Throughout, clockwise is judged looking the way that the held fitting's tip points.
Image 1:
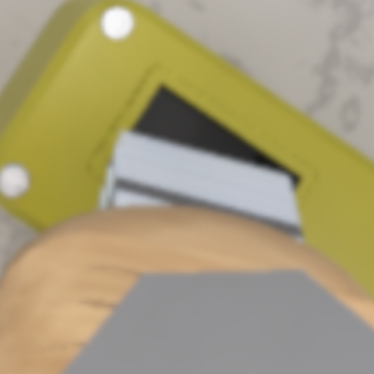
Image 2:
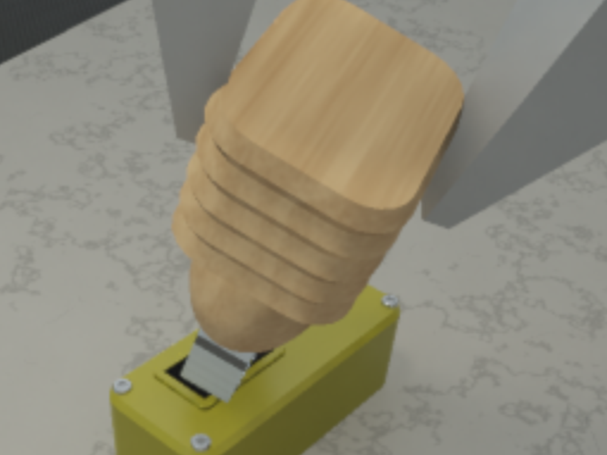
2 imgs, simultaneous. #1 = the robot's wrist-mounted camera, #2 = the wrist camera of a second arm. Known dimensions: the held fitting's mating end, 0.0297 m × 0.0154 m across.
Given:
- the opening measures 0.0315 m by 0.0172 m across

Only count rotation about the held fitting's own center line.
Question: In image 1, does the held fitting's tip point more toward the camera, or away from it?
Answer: away
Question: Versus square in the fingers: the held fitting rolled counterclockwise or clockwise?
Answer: clockwise
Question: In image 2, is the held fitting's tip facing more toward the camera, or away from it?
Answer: away
